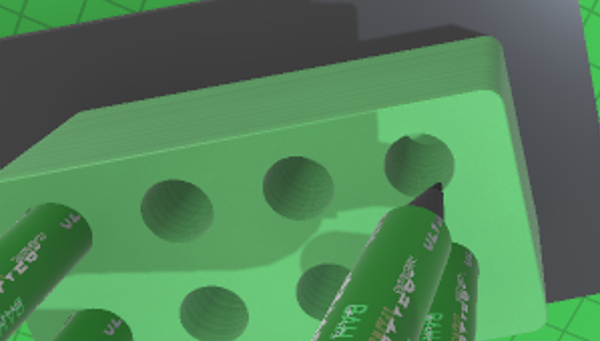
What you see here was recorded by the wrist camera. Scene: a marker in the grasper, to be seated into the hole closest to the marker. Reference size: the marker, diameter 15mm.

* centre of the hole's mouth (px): (419, 165)
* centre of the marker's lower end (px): (438, 185)
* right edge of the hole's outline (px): (454, 171)
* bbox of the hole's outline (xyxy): [384, 133, 454, 197]
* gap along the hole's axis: 1.7 mm
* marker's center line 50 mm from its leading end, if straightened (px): (419, 317)
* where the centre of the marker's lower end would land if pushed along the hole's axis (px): (439, 181)

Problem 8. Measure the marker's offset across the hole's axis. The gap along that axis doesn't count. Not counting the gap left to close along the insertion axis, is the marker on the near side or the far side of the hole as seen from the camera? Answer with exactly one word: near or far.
far

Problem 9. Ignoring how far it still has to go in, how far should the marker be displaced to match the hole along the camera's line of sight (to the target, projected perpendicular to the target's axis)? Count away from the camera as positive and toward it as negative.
-3.1 mm

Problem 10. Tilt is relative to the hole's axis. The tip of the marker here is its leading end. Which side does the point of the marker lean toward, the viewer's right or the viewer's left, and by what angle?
The viewer's right, 8°

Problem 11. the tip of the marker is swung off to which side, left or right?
right

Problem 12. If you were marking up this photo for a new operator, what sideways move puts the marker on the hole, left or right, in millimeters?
Left, 4.9 mm

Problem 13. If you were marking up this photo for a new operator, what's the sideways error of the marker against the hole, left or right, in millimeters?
Right, 4.9 mm
